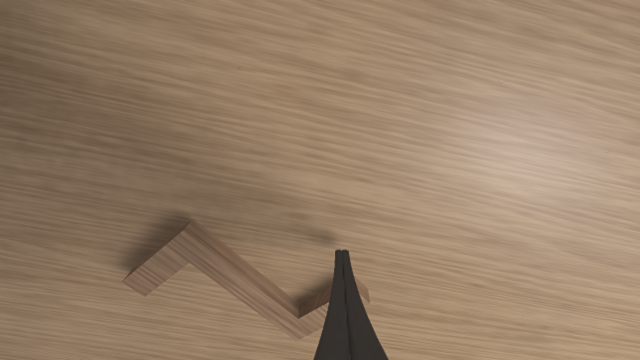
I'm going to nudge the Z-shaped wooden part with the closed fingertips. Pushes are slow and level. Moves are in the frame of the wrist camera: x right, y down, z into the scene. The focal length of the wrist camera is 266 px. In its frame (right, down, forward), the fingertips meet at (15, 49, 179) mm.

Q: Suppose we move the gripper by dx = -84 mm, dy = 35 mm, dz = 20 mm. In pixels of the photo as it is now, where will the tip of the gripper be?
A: (226, 292)

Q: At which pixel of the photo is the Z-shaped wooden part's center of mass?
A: (249, 285)

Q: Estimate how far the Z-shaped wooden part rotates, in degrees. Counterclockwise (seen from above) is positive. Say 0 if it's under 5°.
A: 0
